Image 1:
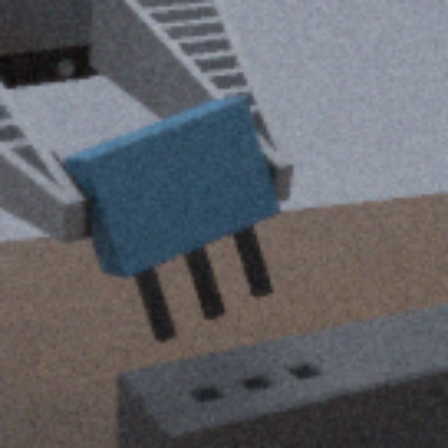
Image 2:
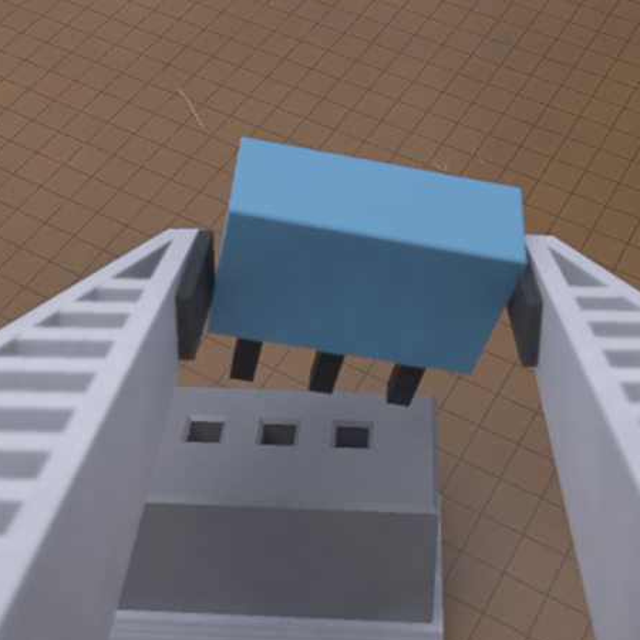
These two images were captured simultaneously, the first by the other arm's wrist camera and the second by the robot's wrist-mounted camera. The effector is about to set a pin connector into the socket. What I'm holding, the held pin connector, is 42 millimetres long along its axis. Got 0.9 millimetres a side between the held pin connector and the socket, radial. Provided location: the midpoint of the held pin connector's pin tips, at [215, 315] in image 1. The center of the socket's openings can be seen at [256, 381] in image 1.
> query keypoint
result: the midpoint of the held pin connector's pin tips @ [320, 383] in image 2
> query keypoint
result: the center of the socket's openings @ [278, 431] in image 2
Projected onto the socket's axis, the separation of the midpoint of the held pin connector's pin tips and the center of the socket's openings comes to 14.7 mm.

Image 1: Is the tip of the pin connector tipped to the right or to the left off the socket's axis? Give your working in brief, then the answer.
Tip at [215, 315]
30 mm back along its center line: [172, 181]
If it were straight, that would be at [219, 182]
The difference has a component of 48.5 px to the left
At about 4.94 px/mm, that's 48.5 / 4.94 = 9.8 mm
Its rear end leans asin(9.8 / 30) = 19° that way, so its tip points to the right
Answer: right
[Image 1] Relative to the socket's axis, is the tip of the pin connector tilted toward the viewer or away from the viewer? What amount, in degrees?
9° toward
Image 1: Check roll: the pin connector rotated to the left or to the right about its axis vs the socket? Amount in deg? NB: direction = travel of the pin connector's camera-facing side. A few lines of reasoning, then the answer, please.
Across its tip, its midline runs from [159, 341] to [269, 291]
Matched to the socket, that would run from [158, 341] to [270, 291]
So it's rolled about 2° to the right
Answer: 2° right
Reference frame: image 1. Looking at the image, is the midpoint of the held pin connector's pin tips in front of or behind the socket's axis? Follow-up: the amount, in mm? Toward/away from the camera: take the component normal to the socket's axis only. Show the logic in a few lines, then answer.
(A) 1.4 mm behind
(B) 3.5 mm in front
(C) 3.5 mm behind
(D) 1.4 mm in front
Image 1: tip at [215, 315], socket at [256, 381]
Image 2: tip at [320, 383], socket at [278, 431]
Let g be the gap along the axis, d the offset away from image 1's camera, and s the offset to the right in image 1
s ≈ -9.3 mm
In image 1 it looks 13.4 mm out along the axis: 0.87 g + 0.49 d + 0.01 s = 13.4
In image 2 it looks 6.9 mm out along the axis: 0.76 g - 0.52 d + 0.38 s = 6.9
Solving: g = 14.7 mm, d = 1.4 mm
Answer: A
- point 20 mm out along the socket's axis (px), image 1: [260, 297]
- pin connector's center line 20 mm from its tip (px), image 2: [347, 303]
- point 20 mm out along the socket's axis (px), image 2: [274, 330]
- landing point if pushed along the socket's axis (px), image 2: [321, 456]
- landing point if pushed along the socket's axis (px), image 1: [213, 376]
